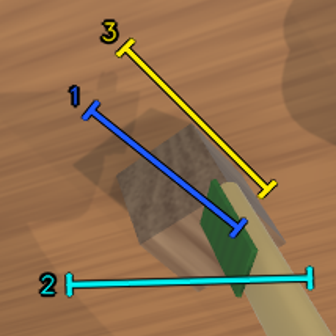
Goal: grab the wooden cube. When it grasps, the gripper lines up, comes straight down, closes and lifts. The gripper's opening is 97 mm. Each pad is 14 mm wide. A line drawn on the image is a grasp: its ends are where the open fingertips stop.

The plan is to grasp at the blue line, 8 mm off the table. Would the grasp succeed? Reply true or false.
true
